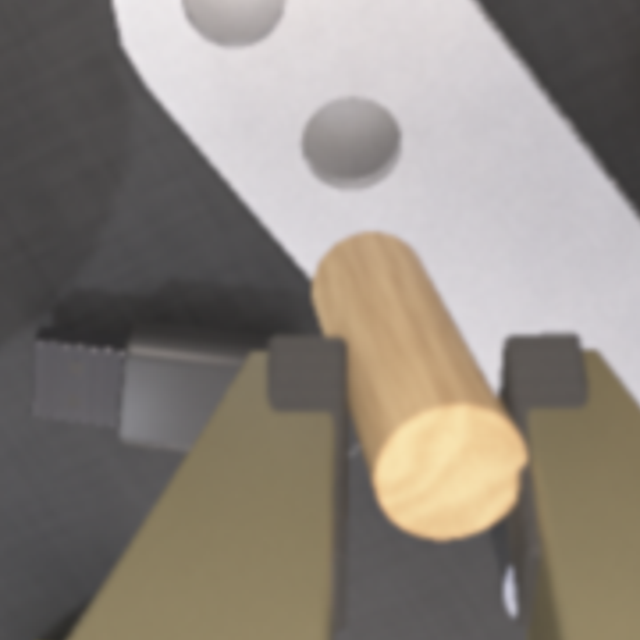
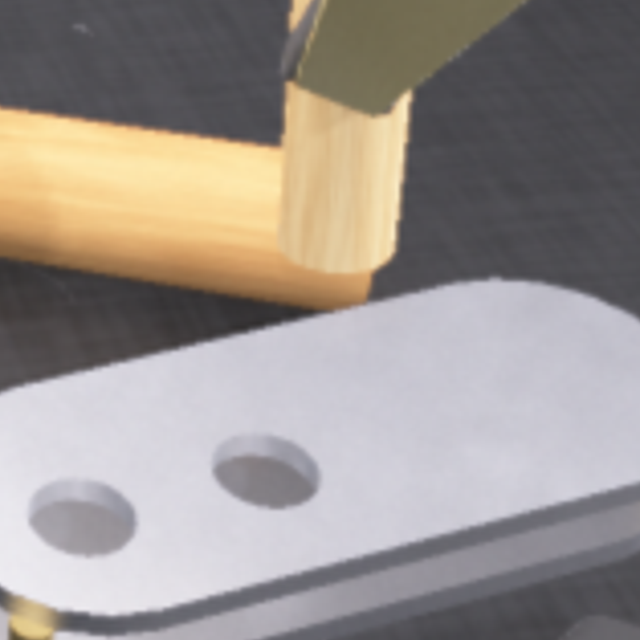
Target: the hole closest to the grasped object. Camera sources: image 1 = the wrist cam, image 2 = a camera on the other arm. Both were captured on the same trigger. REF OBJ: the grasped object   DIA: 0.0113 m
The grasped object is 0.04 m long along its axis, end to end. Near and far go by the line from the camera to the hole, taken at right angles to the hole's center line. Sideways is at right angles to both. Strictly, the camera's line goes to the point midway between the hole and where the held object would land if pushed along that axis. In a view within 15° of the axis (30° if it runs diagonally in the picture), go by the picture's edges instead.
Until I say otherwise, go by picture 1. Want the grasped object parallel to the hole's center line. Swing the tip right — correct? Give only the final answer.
yes
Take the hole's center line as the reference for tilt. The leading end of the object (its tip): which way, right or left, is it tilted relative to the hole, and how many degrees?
Left, 6°
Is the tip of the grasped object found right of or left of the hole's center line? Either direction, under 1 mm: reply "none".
none
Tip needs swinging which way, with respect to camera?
Toward the camera.
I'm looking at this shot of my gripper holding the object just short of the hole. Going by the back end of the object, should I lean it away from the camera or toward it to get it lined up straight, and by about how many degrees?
Away from the camera, 5°
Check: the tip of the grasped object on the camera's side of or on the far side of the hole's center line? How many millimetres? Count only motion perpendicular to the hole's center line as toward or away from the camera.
far side, 2.2 mm
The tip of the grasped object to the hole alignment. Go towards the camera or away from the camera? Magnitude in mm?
towards, 2.2 mm
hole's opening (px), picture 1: [351, 144]
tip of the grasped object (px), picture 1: [369, 284]
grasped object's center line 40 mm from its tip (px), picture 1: [451, 472]
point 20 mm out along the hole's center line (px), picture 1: [362, 211]
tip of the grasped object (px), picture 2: [334, 243]
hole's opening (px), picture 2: [265, 470]
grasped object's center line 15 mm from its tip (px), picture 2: [345, 114]
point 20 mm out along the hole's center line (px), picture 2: [292, 336]
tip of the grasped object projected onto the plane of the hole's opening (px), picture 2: [286, 475]
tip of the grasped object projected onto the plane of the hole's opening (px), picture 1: [351, 161]
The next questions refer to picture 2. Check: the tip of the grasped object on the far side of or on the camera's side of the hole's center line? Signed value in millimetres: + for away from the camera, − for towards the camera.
0.0
